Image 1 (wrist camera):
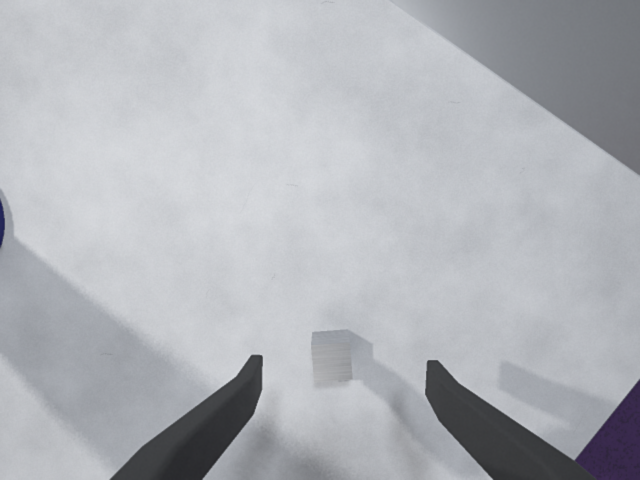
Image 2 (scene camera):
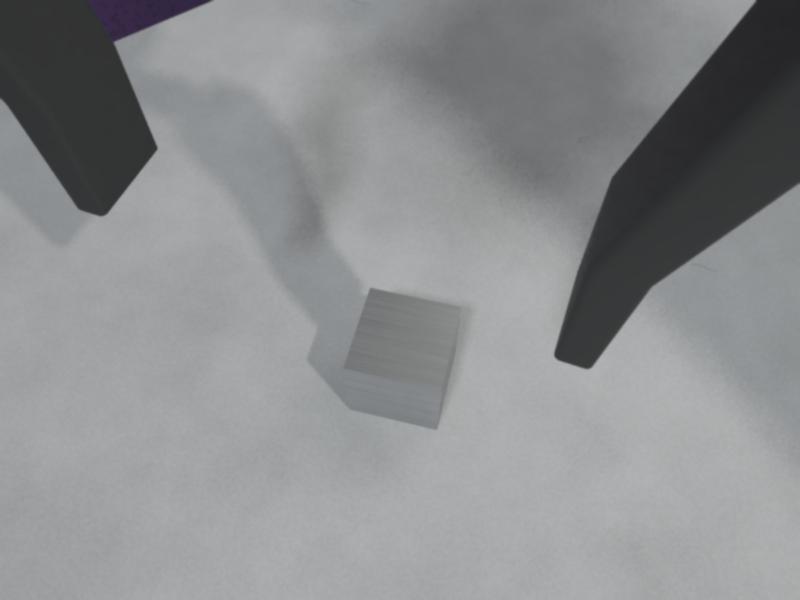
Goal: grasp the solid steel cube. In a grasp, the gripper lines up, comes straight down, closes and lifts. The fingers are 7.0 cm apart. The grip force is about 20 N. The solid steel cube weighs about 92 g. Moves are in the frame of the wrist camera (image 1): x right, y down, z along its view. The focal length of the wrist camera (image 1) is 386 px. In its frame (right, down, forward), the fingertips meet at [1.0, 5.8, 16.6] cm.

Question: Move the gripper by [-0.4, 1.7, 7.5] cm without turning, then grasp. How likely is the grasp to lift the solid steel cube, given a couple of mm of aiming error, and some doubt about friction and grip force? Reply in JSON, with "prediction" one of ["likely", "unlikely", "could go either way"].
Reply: {"prediction": "likely"}

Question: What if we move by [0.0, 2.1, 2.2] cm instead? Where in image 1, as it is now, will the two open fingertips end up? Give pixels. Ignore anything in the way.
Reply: [269, 401] and [413, 405]

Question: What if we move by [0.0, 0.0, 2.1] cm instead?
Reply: [269, 358] and [413, 362]
